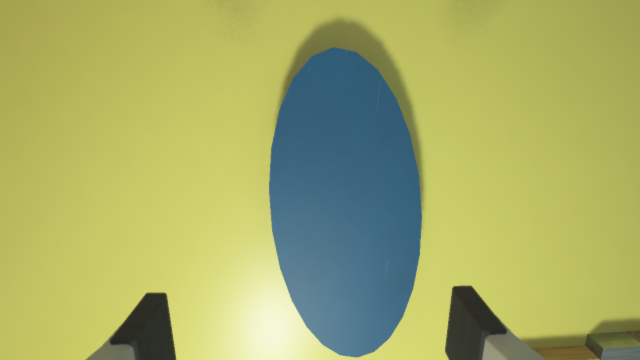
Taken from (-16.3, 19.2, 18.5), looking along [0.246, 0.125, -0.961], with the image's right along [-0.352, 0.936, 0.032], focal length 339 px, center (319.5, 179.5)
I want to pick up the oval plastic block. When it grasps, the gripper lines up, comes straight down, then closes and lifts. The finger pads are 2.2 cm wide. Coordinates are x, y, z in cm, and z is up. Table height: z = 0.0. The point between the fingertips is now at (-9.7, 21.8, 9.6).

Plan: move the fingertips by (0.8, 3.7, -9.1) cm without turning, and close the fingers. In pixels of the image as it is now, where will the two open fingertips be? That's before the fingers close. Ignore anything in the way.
(292, 246) and (436, 244)

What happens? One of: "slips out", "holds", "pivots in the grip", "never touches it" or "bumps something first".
bumps something first
